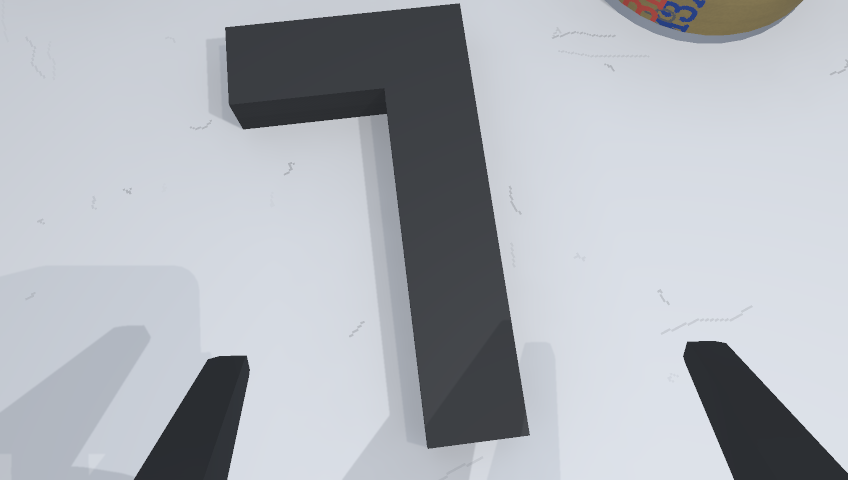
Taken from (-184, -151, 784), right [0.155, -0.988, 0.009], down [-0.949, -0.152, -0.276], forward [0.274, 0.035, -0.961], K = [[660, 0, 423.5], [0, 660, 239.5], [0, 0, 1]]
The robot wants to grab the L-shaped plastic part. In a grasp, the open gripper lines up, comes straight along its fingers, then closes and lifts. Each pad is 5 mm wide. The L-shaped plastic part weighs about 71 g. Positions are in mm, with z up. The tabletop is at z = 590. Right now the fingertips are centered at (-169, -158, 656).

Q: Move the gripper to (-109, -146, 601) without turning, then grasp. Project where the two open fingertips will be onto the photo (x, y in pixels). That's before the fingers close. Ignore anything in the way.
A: (299, 172) and (581, 165)

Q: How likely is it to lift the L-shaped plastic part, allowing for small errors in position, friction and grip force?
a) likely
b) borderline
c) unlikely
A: a

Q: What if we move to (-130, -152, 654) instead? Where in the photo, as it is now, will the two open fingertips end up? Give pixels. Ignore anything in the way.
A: (263, 172) and (659, 162)
